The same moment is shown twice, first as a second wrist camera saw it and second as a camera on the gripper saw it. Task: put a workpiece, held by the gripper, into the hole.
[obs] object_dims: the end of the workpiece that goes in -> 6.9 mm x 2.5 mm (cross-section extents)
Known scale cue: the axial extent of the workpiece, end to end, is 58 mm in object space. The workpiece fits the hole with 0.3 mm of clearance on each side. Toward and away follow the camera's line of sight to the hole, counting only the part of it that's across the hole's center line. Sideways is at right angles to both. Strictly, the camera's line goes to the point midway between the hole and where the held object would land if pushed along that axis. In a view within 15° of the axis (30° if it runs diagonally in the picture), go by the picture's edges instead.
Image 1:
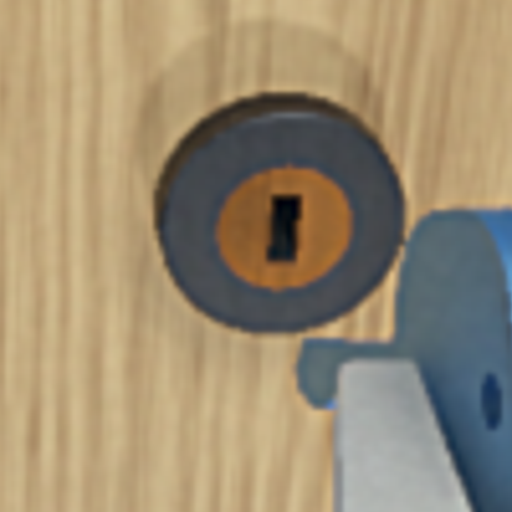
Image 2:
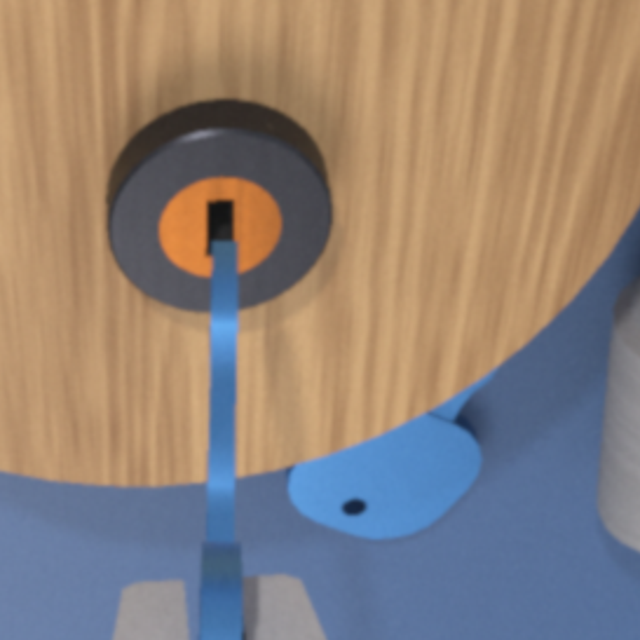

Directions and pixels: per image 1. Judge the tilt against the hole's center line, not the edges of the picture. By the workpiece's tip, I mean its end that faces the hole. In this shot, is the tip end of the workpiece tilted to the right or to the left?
It's tilted to the left.
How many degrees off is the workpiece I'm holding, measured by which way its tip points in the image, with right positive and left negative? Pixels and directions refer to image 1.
-14°
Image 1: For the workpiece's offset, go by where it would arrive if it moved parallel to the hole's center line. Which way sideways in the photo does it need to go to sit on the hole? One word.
right
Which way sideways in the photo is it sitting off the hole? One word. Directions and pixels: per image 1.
left
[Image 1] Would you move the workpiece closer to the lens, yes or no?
Yes
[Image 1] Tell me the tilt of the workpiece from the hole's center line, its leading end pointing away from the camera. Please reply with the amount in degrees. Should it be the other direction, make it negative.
+24
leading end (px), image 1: (308, 375)
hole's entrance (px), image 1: (284, 228)
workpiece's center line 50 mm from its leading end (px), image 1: (503, 399)
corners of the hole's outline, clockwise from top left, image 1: (271, 193), (302, 193), (297, 262), (265, 263)
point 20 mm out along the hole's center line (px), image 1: (324, 325)
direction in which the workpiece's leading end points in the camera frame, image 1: [-0.08, 0.05, 1.00]
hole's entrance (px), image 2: (220, 228)
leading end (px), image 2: (225, 245)
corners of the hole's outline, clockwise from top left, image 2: (206, 200), (234, 198), (233, 255), (205, 257)
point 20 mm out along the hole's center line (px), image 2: (232, 354)
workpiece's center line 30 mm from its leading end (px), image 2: (220, 544)
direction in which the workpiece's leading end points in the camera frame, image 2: [0.03, -0.98, 0.20]
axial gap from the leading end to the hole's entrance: 13.7 mm
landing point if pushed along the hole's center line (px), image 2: (216, 160)
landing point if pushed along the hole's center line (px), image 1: (282, 306)
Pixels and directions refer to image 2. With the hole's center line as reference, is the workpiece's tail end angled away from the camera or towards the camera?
away
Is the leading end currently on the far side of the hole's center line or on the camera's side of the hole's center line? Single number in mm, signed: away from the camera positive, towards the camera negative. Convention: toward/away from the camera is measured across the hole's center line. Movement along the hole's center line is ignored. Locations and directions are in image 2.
-8.5
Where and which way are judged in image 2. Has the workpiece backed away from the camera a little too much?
No
